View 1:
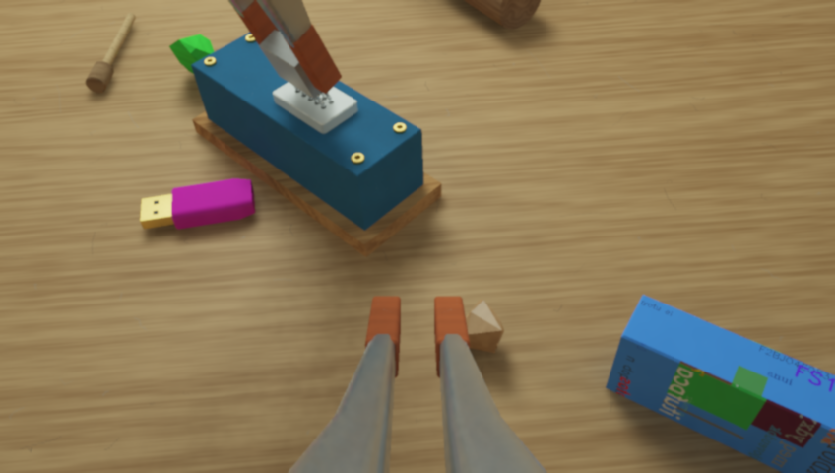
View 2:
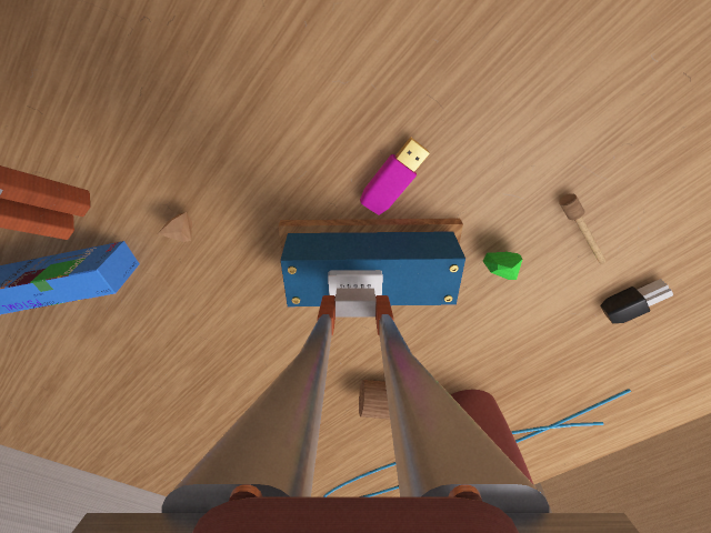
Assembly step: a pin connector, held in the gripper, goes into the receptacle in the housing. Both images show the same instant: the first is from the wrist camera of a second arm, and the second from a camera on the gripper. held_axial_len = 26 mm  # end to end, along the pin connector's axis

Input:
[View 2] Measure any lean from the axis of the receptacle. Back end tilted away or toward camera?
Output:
toward
